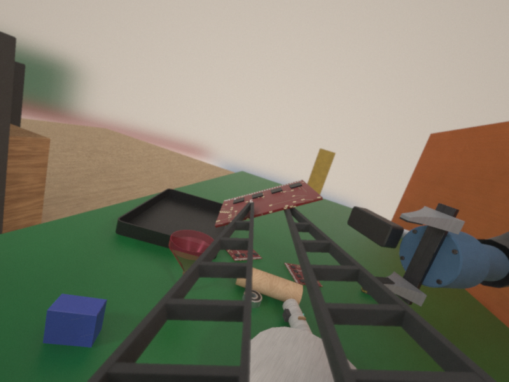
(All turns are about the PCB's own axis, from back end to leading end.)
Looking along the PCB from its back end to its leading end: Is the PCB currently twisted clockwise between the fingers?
no
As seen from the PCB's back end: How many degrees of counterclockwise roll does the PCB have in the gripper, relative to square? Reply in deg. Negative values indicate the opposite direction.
17
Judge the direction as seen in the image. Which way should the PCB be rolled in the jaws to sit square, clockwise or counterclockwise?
clockwise
